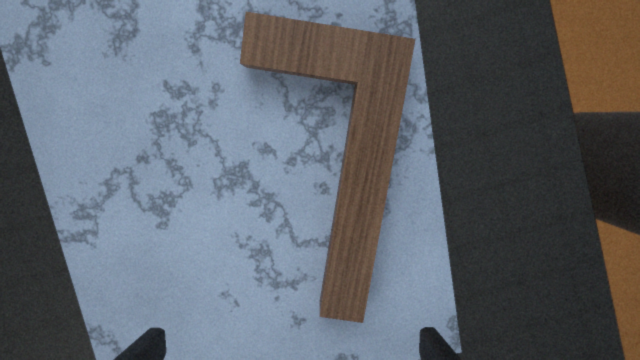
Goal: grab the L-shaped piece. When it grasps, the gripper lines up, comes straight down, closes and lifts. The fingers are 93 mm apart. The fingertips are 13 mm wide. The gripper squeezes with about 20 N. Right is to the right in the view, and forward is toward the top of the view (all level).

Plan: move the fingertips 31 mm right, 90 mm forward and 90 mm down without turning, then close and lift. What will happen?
It's held firmly, and lifts cleanly.

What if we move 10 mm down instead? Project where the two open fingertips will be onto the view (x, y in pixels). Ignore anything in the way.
(176, 325) and (412, 325)

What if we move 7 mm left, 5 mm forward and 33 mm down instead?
(178, 289) and (385, 289)

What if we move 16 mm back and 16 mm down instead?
(183, 355) and (407, 355)
